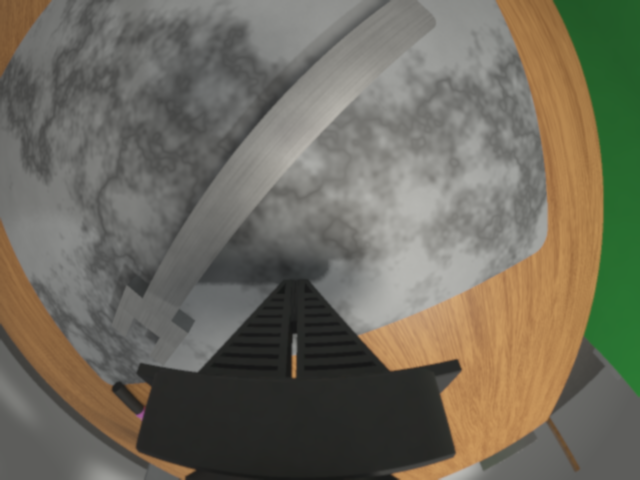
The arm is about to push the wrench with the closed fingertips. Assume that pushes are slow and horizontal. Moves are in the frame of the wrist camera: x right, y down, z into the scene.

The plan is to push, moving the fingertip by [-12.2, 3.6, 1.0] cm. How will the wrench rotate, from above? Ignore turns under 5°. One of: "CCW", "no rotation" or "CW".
CW

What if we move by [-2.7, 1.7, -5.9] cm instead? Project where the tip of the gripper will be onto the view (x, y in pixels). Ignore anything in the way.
[203, 363]

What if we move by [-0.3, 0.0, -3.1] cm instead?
[282, 300]

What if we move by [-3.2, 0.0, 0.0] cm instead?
[237, 285]
